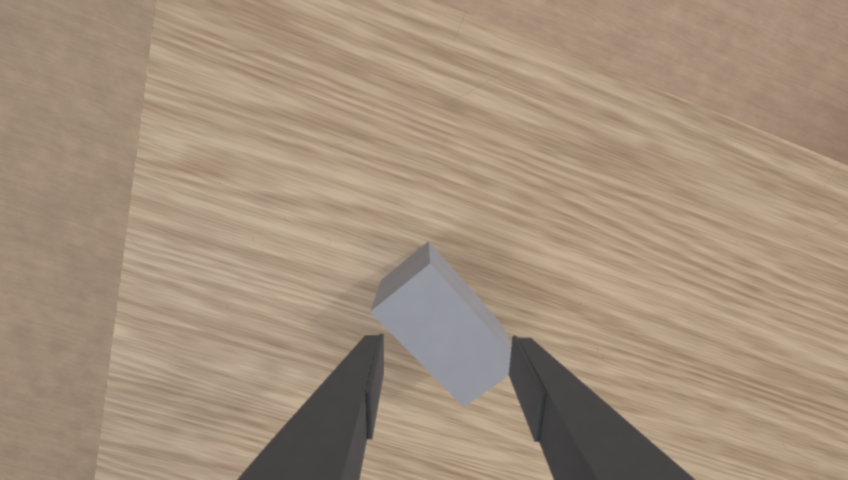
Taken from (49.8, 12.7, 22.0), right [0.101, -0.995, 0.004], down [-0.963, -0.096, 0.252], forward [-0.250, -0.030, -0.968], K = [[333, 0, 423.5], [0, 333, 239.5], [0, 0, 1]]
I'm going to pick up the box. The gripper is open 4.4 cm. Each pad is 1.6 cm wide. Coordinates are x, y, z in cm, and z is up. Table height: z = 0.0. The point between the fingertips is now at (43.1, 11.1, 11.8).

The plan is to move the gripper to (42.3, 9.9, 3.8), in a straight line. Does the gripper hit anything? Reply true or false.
true

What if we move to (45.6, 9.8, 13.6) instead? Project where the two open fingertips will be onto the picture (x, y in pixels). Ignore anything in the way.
(432, 314) and (589, 317)

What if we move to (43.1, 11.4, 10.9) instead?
(380, 338) and (497, 340)

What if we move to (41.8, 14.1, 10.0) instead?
(313, 350) and (421, 352)

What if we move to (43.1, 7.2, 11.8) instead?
(496, 363) and (620, 365)
